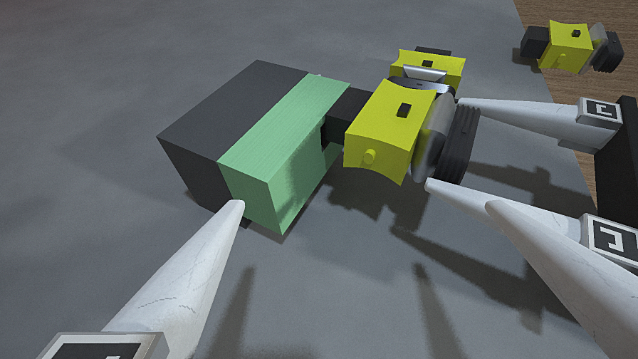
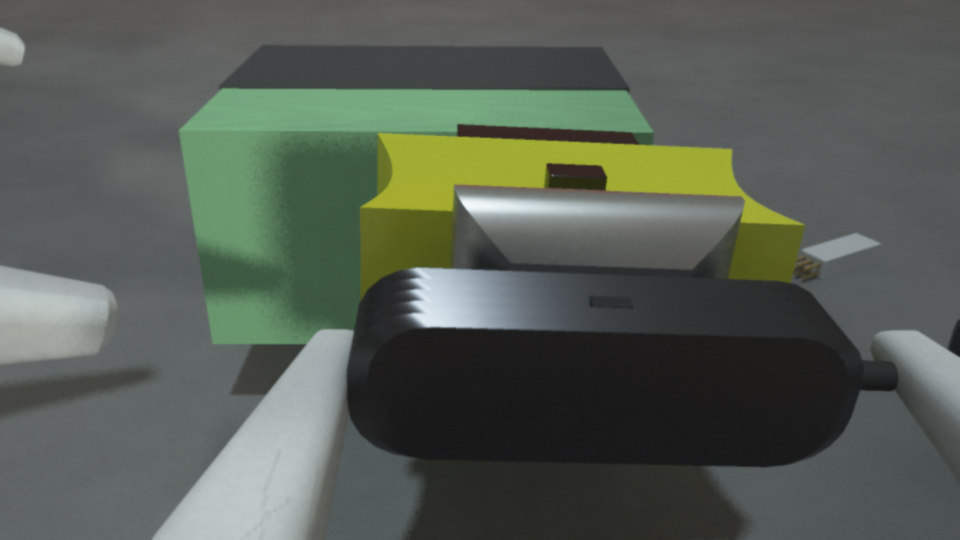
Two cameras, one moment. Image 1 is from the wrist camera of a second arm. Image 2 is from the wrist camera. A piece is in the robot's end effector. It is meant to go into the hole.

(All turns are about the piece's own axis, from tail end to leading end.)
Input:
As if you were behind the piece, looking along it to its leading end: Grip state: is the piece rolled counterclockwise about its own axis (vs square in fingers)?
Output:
No
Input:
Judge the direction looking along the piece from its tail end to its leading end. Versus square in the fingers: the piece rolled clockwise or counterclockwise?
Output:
Clockwise
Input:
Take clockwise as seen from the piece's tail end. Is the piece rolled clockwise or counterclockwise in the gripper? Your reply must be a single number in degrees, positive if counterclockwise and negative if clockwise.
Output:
-3
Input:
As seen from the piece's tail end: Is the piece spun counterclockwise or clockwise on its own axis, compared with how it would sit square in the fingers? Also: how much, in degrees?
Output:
Clockwise, 3°
